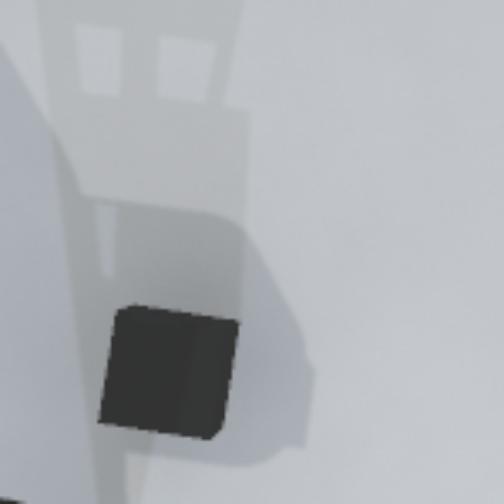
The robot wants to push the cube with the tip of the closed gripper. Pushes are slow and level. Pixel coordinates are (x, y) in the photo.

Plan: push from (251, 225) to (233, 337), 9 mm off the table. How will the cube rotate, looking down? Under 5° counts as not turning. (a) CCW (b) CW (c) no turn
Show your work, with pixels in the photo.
In the photo, it goes mostly down.
The center of mass is at (171, 370).
The push's line passes right of the center of mass.
Pushing down, right of the center of mass, turns it clockwise.
Answer: b
